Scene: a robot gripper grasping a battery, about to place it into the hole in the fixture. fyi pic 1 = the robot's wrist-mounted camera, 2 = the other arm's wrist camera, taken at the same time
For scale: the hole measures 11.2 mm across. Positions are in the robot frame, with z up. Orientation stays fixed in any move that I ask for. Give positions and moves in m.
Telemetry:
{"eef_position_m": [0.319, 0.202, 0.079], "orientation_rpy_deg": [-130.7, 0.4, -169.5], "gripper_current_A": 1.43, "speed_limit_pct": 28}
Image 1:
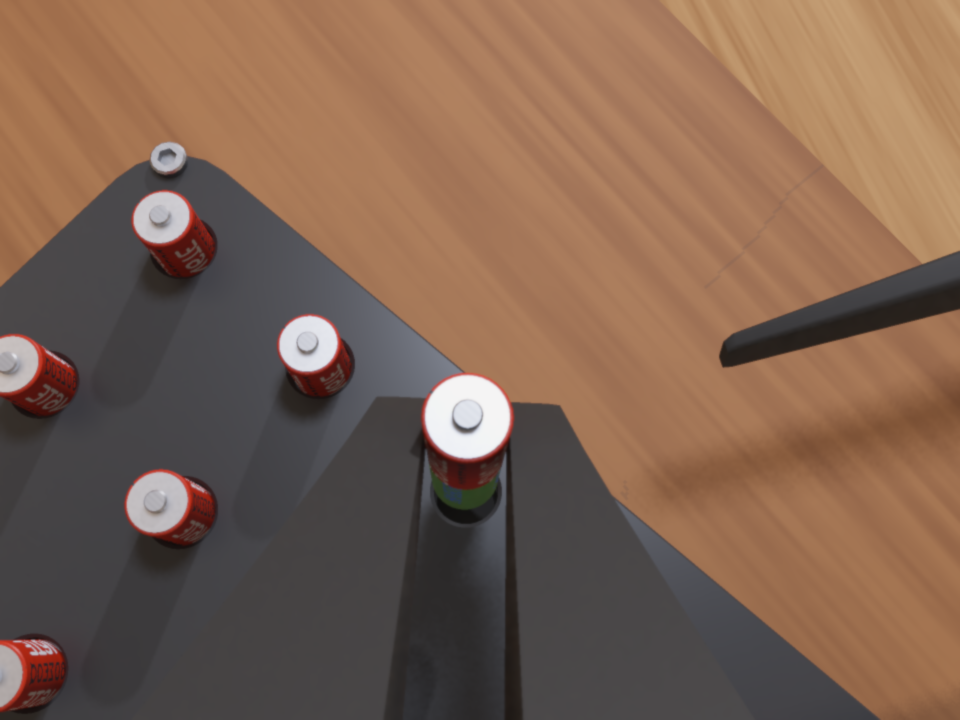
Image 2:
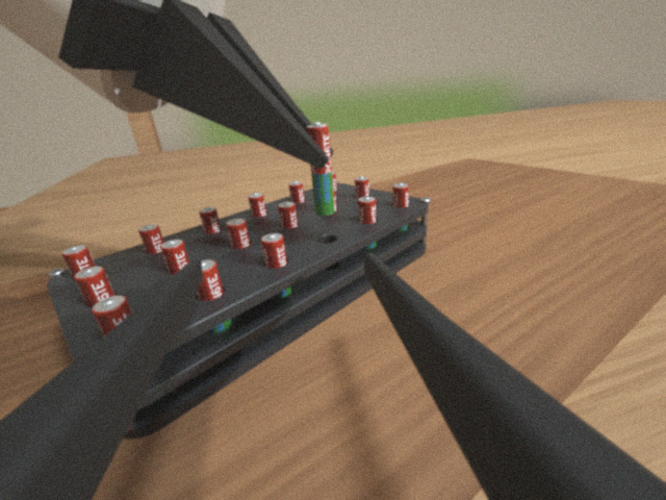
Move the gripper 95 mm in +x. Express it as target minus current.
[0.095, 0.000, 0.000]
